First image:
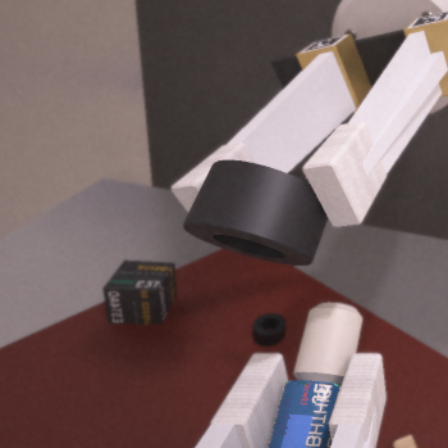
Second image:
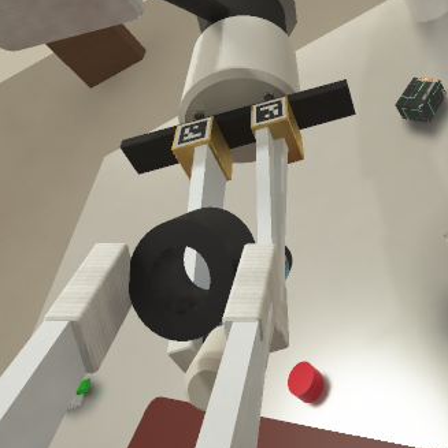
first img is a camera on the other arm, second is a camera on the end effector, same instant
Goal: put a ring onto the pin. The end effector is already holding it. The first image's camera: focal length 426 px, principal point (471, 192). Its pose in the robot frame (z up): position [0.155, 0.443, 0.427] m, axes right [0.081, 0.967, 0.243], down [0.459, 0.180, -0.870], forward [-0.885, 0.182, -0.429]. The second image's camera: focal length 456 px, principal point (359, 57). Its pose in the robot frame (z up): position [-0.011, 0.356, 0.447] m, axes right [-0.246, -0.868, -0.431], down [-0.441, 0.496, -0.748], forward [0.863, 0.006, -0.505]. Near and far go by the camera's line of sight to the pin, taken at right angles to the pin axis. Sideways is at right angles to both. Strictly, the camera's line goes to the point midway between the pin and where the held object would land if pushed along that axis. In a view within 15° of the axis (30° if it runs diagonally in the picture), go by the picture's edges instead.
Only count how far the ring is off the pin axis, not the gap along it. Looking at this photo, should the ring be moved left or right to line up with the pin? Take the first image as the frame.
It should be moved right.
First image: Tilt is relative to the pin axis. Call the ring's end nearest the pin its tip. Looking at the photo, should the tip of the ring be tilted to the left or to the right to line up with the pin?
To the right.
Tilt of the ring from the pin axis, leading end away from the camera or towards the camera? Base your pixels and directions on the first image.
Away
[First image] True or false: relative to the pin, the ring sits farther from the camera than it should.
False
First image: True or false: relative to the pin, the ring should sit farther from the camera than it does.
True
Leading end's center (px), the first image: (250, 247)
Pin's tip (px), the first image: (337, 308)
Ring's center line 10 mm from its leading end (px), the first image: (268, 204)
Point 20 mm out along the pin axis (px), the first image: (352, 241)
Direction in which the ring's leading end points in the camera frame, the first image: [-0.19, 0.90, -0.40]
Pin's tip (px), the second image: (207, 389)
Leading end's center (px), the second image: (210, 259)
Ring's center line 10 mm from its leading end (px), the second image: (189, 273)
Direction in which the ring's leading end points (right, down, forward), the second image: [0.18, 0.11, 0.98]
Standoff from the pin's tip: 2.8 mm
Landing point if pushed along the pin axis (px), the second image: (214, 255)
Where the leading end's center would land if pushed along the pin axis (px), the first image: (246, 259)
